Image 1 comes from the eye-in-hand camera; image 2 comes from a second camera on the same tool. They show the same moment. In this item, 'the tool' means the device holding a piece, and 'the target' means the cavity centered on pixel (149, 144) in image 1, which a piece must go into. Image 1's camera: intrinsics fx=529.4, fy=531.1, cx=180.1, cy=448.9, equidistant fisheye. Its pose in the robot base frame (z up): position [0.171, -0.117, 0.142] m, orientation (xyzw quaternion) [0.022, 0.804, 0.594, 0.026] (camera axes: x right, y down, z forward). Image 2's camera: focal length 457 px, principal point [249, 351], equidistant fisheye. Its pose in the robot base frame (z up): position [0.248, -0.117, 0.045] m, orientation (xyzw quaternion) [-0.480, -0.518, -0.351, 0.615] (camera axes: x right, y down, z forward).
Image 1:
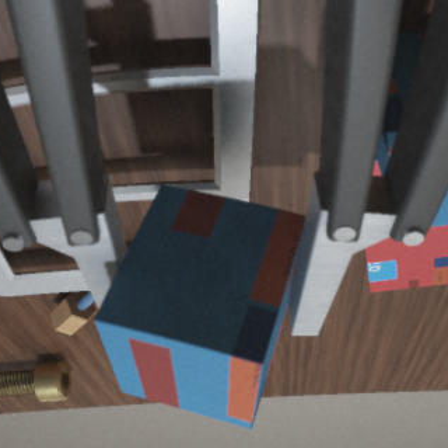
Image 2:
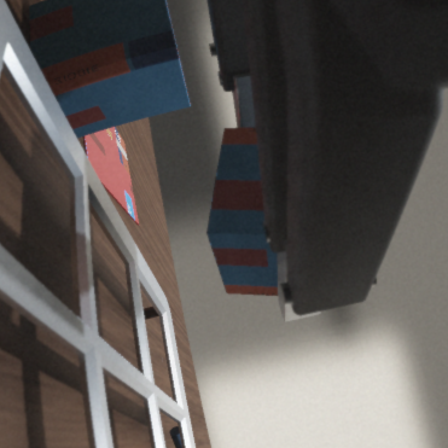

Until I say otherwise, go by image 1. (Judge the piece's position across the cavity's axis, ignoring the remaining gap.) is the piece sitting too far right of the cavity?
yes
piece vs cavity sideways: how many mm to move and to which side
24 mm, left
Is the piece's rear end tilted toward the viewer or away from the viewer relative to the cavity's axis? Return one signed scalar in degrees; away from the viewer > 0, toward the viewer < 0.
0
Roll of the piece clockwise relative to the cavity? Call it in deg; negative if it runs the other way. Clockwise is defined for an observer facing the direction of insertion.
0
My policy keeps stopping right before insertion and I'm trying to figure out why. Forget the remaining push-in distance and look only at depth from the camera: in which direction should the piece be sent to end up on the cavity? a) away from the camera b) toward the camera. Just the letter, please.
b
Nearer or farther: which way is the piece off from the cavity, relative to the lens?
Farther
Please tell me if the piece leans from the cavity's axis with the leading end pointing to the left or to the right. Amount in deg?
18 degrees right
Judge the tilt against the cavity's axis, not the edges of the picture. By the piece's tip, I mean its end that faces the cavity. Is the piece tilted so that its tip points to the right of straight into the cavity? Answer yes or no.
yes
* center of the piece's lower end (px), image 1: [231, 245]
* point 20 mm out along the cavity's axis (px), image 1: [145, 189]
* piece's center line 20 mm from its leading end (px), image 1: [210, 300]
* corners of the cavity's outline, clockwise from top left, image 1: [73, 101], [212, 91], [215, 185], [98, 191]
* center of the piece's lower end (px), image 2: [225, 213]
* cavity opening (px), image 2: [120, 289]
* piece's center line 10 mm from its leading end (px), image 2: [257, 214]
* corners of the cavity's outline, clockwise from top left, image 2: [90, 192], [133, 262], [149, 374], [101, 330]
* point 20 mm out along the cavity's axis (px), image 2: [191, 271]
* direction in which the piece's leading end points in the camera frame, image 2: [-0.99, -0.06, 0.11]
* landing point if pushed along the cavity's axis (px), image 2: [124, 238]
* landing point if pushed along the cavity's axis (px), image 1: [227, 167]
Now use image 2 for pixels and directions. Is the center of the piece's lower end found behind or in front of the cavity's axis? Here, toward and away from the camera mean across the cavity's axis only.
behind
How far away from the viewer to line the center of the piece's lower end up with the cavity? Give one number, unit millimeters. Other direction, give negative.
-22
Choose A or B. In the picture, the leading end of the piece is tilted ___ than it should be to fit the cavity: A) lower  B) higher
B
